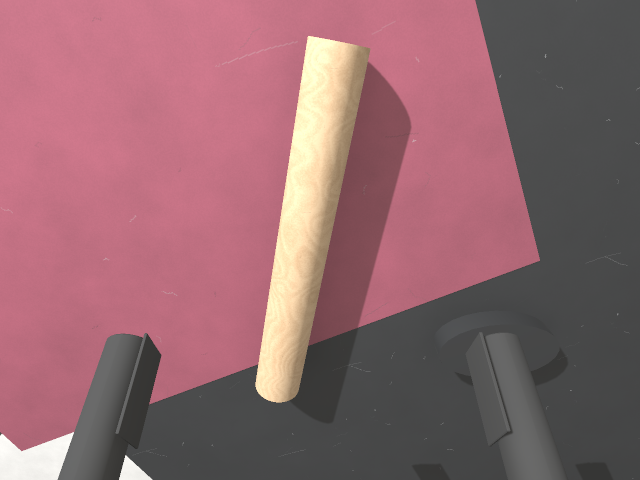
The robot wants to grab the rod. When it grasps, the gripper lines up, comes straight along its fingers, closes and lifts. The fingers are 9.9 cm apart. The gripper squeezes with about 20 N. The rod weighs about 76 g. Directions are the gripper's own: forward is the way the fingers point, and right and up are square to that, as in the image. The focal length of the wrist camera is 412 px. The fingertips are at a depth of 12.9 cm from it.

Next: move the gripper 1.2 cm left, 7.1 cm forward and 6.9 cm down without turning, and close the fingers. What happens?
It's held firmly, and lifts cleanly.
